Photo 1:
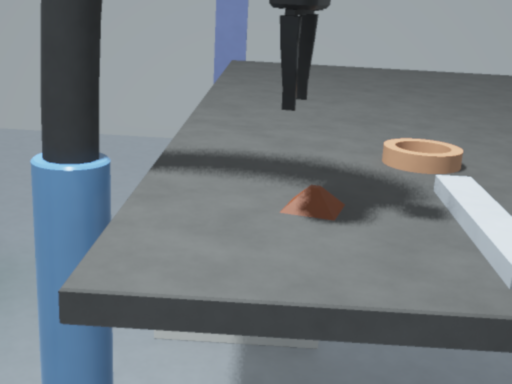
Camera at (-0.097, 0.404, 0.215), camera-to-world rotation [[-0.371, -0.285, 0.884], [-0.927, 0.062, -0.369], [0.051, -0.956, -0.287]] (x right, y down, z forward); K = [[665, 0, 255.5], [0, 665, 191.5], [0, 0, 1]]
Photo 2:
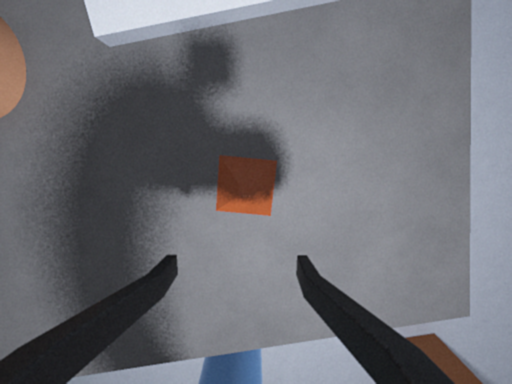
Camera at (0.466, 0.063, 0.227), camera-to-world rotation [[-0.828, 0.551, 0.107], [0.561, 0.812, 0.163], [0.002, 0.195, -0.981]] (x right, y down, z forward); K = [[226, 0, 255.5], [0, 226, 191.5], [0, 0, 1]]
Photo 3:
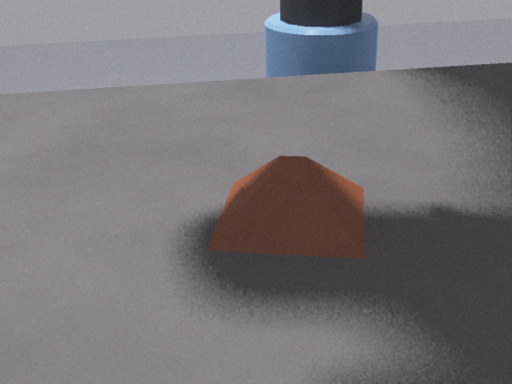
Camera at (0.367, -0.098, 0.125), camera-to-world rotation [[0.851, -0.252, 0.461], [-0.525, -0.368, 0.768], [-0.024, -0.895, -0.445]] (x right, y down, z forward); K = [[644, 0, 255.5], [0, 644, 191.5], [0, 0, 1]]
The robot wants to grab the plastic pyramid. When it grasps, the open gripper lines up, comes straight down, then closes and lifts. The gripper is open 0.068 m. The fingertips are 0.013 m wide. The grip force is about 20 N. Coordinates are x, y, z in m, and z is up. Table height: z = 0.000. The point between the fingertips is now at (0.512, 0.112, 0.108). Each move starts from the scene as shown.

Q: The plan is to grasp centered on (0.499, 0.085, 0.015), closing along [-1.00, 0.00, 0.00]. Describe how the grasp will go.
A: It slips out of the fingers as they lift.

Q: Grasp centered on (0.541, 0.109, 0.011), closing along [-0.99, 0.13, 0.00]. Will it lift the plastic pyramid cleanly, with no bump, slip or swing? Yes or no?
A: No
